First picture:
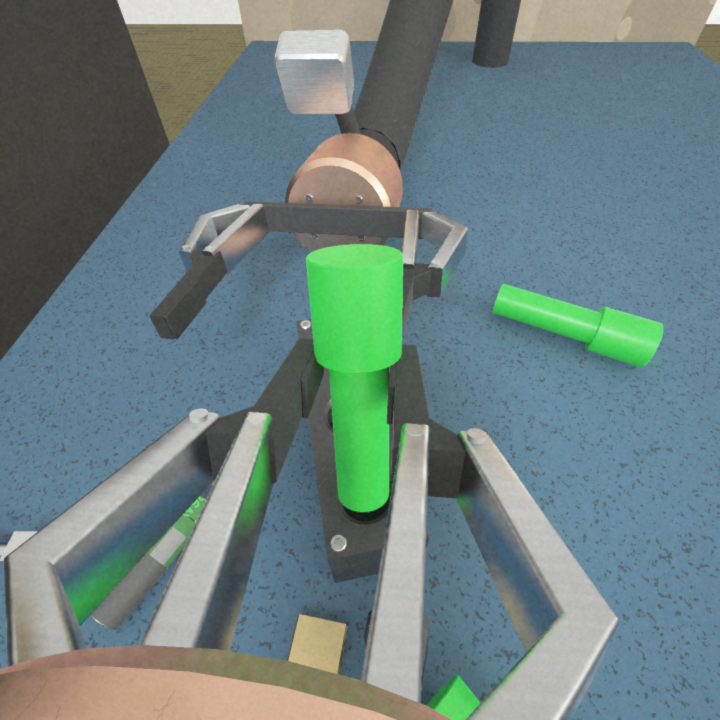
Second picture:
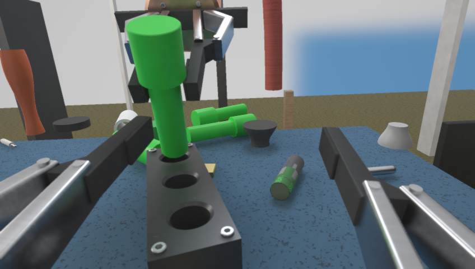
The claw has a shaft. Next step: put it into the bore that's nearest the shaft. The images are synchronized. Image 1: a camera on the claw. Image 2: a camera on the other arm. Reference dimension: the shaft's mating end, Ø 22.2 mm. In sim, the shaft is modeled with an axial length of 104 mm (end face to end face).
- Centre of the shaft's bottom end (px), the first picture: (363, 492)
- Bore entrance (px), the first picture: (365, 494)
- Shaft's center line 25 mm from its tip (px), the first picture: (361, 446)
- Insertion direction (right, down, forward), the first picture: [0.02, 0.62, 0.78]
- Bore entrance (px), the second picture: (174, 156)
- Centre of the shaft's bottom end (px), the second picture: (175, 148)
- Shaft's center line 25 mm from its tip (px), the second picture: (171, 125)
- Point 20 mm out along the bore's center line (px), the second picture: (172, 133)
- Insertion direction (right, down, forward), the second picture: [0.03, 0.95, 0.32]
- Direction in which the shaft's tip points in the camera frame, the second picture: [-0.04, 0.74, 0.68]
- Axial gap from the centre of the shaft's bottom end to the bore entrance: 6.6 mm
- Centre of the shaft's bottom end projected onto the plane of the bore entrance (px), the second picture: (175, 155)
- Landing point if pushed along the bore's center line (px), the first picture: (363, 497)

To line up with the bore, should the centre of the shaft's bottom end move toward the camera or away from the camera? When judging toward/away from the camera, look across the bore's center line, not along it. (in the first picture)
Away

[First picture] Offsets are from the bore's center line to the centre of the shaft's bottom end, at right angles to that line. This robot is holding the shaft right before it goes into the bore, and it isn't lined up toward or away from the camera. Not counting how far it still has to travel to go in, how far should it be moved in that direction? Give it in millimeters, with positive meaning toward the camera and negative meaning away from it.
-1.3 mm

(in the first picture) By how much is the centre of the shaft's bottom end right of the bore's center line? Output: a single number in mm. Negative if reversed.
-0.8

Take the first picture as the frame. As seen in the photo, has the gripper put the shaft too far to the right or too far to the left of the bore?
It has put it too far to the left.

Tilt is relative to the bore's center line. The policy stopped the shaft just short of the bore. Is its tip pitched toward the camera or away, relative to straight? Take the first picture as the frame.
Its tip is pitched toward the camera.

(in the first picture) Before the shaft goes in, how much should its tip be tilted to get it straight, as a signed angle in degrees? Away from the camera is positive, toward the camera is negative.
+24°

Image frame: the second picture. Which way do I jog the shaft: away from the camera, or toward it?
toward

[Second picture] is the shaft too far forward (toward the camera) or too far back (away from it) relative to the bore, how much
too far back, 1.2 mm
